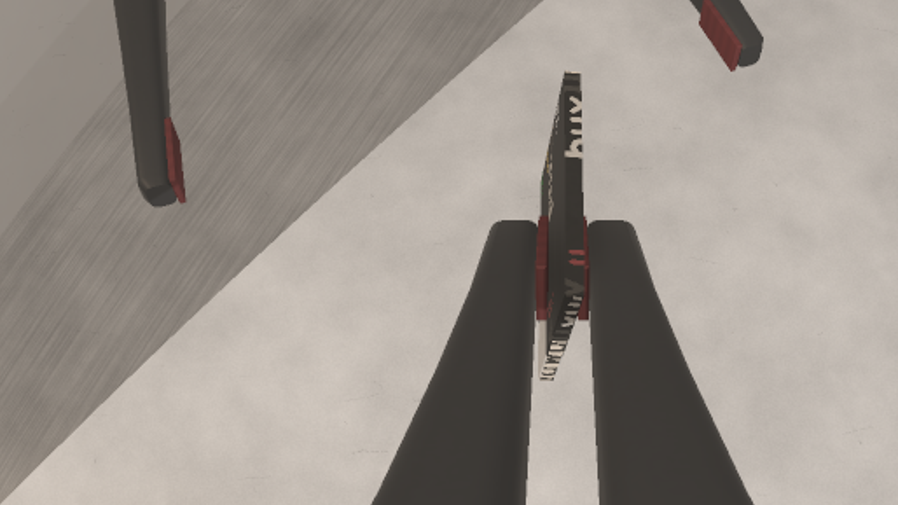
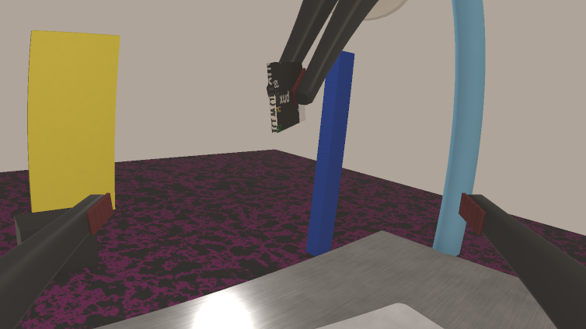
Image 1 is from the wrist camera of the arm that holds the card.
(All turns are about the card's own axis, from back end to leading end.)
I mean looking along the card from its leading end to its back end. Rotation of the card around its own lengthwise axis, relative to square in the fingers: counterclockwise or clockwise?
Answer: counterclockwise
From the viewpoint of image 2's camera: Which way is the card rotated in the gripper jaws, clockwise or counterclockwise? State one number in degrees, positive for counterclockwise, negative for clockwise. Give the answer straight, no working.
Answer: 8
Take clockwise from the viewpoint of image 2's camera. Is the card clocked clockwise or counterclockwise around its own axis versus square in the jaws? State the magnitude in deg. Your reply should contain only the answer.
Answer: counterclockwise, 8 degrees
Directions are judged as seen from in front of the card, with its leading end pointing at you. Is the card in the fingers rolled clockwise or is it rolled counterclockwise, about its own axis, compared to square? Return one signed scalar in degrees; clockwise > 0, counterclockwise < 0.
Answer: -8
